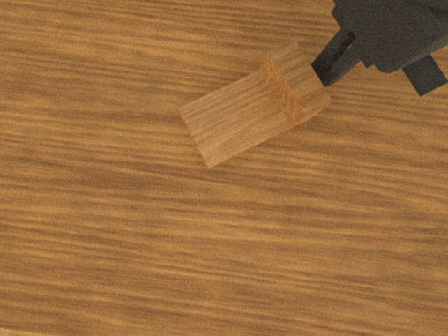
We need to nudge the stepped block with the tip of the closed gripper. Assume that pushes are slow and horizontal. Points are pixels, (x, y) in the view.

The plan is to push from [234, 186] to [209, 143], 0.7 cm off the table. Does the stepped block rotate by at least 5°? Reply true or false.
true
